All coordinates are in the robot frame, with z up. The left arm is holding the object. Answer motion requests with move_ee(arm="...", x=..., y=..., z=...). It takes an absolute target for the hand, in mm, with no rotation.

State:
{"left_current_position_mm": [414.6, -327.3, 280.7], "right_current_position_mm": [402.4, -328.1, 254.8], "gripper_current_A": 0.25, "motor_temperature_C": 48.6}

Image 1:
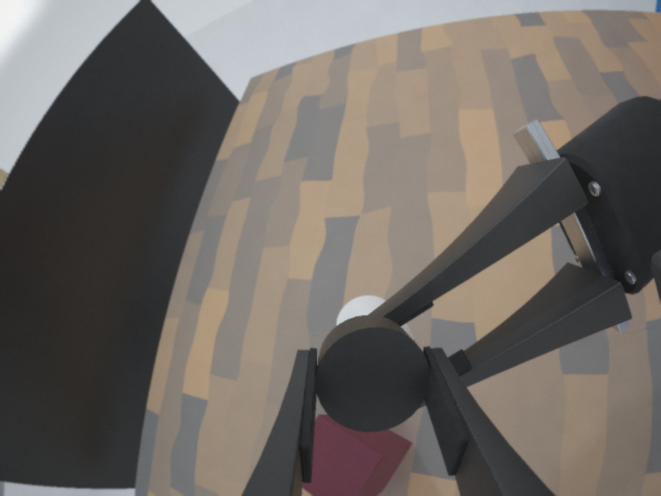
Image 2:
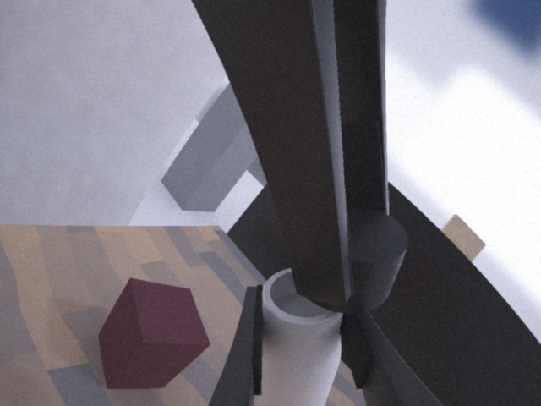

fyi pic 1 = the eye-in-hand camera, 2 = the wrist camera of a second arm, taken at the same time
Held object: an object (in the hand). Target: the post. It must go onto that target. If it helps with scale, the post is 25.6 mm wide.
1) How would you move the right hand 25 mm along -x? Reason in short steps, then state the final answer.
Now at [402.4, -328.1, 254.8]
Move by [-25.0, 0.0, 0.0]
x: 402.4 - 25.0 = 377.4
y: -328.1 + 0.0 = -328.1
z: 254.8 + 0.0 = 254.8
Answer: move_ee(arm="right", x=377.4, y=-328.1, z=254.8)
